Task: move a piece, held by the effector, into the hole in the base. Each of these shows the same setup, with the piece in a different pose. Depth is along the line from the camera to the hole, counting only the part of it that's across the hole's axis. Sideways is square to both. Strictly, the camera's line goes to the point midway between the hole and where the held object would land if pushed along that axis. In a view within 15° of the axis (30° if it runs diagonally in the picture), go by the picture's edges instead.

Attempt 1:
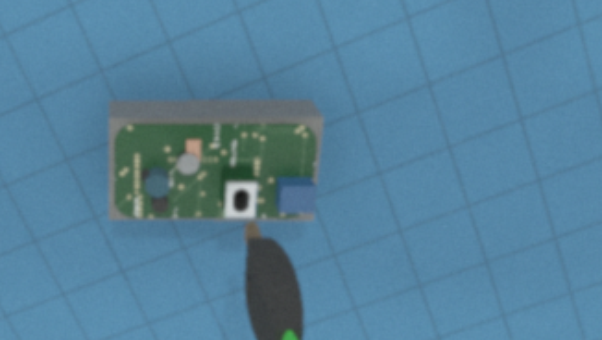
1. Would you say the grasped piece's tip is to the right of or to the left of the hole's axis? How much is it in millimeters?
0.0 mm
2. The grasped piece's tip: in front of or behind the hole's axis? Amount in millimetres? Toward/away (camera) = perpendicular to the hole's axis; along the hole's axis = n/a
0.0 mm
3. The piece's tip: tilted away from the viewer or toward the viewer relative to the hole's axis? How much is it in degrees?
0.0°
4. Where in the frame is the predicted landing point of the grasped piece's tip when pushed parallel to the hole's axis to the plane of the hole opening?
[241, 200]

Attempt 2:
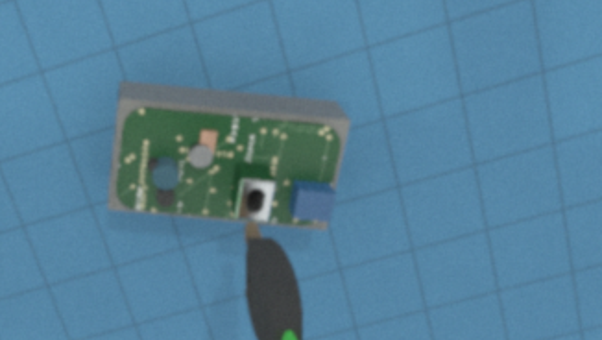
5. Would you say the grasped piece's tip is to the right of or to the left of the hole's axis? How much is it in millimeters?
left, 3.7 mm
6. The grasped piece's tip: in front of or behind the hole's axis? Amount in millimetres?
behind, 7.2 mm
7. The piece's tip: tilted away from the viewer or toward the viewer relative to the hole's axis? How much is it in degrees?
0.0°
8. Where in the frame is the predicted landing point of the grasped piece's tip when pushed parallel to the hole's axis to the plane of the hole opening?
[249, 227]

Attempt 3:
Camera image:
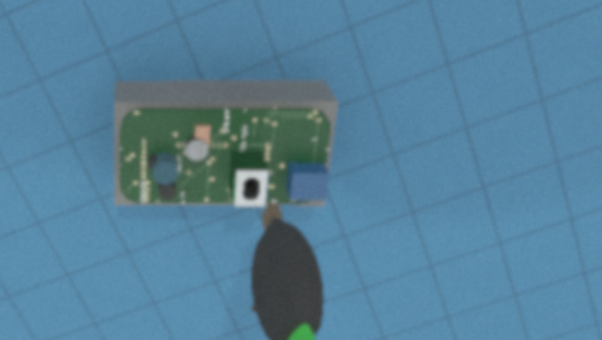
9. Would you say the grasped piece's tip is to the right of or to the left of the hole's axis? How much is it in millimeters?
right, 3.2 mm
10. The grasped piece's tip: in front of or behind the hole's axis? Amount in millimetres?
in front, 0.4 mm
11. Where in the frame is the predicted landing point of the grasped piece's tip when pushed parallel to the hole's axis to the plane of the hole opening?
[262, 184]

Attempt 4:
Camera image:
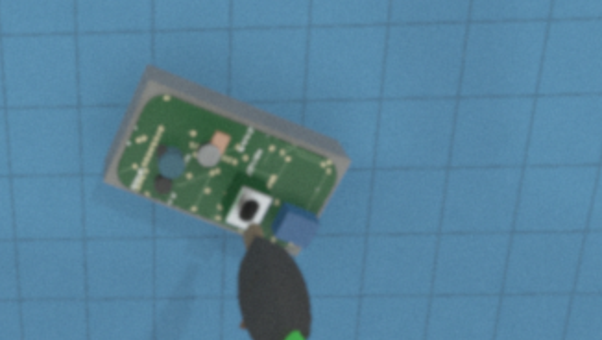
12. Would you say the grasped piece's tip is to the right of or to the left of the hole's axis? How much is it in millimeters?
left, 1.2 mm
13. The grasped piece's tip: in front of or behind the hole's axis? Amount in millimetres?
behind, 1.3 mm
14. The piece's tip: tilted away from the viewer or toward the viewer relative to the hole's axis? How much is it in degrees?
0.0°
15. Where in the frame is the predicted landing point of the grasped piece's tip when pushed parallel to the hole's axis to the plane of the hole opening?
[246, 215]

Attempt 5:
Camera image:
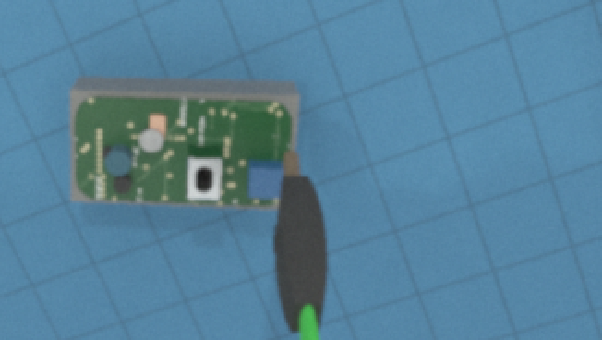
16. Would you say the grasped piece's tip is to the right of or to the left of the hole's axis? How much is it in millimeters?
right, 22.9 mm
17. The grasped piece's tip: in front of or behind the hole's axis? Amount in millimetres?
in front, 5.0 mm
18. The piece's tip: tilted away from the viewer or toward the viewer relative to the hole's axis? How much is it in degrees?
toward, 18.7°
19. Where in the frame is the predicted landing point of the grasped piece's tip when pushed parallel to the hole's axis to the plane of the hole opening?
[288, 151]
